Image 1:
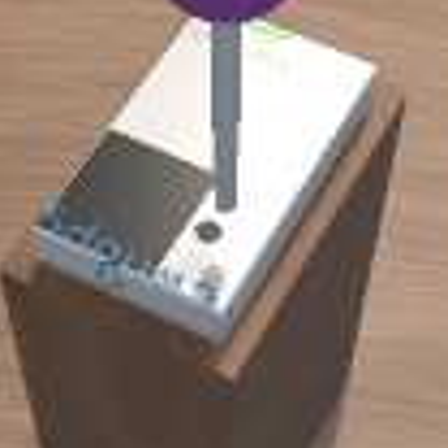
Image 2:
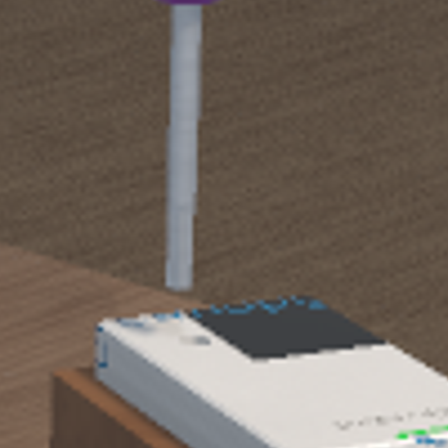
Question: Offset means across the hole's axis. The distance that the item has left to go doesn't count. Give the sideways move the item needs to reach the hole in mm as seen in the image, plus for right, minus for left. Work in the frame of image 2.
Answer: +2 mm
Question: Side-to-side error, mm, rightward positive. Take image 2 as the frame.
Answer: -2 mm
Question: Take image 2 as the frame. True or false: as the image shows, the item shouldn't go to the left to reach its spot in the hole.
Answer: True
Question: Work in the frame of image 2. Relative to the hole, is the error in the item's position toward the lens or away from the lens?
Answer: Toward the lens
